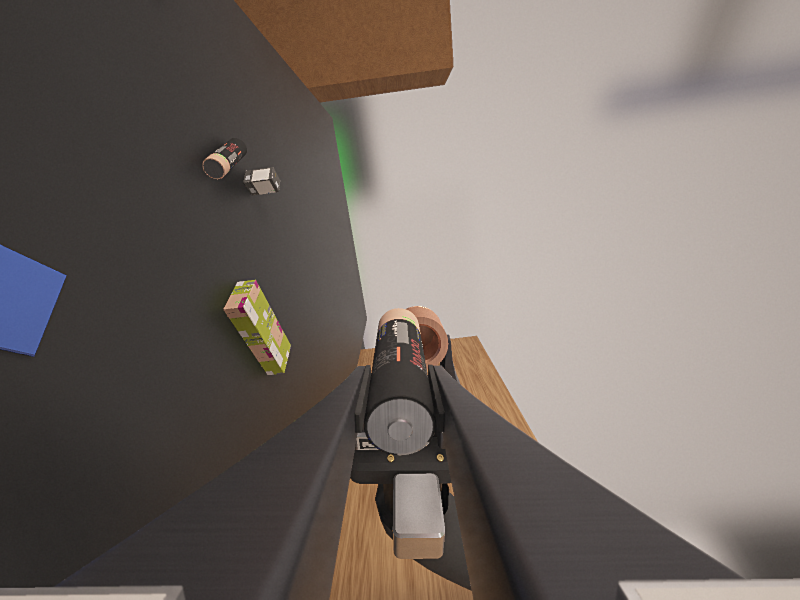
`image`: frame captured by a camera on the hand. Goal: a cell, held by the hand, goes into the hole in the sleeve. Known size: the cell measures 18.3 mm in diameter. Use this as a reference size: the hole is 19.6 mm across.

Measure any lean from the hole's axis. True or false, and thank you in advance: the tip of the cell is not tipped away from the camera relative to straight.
True
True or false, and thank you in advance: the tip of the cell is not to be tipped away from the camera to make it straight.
False
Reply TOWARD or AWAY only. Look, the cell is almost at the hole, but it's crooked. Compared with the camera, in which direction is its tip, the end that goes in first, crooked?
TOWARD
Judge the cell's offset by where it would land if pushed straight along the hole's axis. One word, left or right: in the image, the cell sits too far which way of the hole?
left
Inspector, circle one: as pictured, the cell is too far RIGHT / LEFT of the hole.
Left
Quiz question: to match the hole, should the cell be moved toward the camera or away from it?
Away from it
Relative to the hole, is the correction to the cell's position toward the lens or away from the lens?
Away from the lens
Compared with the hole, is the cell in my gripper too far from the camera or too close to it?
It's too close to the camera.
